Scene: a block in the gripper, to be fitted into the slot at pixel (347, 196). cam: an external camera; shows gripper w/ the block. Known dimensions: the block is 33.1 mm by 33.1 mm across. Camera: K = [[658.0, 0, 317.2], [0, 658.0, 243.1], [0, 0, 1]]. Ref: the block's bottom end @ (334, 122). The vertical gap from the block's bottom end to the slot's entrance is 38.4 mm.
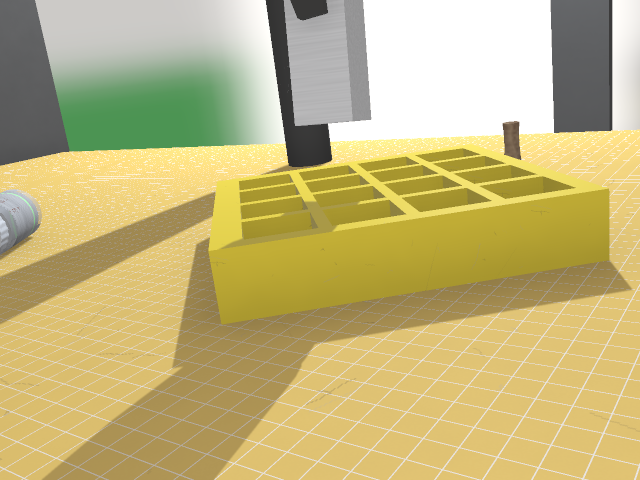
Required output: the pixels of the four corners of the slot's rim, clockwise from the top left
(312, 194), (372, 185), (386, 197), (320, 207)
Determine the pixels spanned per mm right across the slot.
1.8
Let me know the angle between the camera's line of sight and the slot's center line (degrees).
78
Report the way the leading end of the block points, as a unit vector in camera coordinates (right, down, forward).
[0.08, 0.98, 0.17]
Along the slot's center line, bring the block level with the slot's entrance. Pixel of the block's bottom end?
(342, 190)
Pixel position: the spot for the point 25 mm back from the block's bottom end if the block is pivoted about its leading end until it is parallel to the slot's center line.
(328, 76)
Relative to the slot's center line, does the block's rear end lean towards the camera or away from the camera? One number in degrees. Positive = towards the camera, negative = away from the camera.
-6
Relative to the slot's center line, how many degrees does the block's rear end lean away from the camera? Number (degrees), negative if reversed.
6
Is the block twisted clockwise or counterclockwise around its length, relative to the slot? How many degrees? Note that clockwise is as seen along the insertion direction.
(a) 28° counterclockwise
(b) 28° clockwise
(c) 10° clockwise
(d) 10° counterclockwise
b
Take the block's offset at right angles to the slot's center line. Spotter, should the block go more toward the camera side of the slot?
Yes
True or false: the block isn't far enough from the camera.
False
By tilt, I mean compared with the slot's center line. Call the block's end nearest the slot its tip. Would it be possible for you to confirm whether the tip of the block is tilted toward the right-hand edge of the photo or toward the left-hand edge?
It is tilted toward the left-hand edge.
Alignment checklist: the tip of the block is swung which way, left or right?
left
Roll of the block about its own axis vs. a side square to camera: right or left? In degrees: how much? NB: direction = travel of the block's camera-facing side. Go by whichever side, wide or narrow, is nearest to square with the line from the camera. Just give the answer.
20° left
